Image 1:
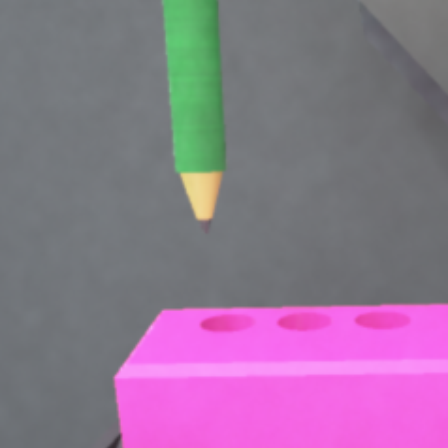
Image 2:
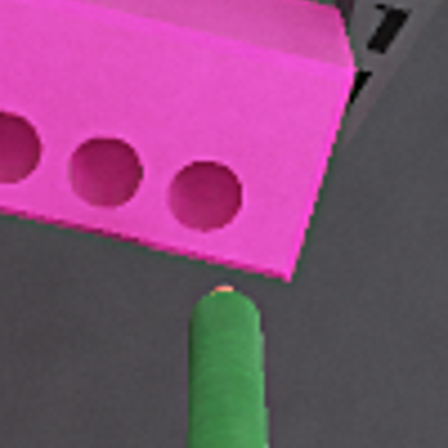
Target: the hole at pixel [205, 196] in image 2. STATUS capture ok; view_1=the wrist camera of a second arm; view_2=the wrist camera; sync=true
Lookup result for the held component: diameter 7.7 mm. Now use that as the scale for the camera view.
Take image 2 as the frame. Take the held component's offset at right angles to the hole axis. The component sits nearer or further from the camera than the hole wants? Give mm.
Further, 5.6 mm.
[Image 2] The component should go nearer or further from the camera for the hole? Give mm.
Nearer, 5.6 mm.
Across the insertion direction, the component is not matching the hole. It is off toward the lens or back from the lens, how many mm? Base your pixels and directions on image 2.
Back from the lens, 5.6 mm.
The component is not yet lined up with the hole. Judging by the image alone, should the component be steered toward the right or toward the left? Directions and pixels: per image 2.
Toward the left
